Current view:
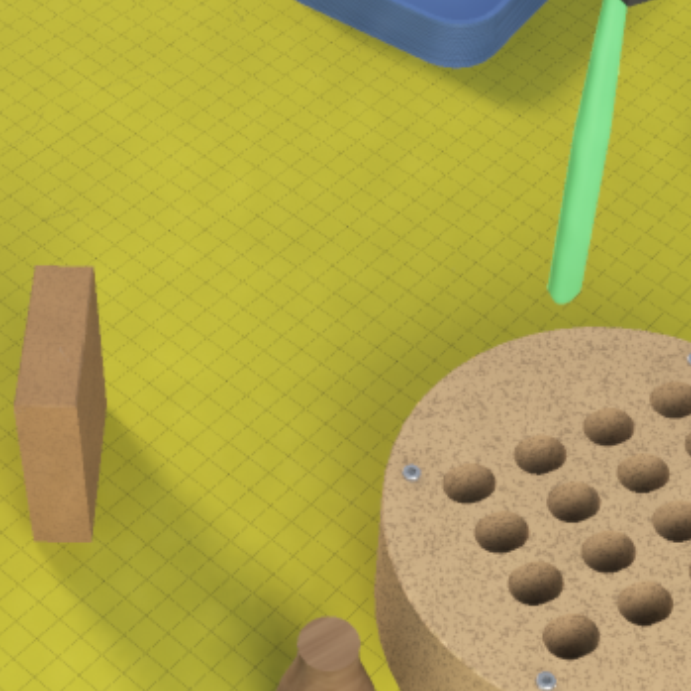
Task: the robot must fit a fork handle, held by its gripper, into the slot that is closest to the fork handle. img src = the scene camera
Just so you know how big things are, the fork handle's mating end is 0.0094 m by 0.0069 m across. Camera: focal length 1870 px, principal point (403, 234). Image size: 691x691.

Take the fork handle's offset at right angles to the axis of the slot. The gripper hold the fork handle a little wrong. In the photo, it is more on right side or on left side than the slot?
Left side

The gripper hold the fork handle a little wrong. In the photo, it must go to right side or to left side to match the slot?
Right side
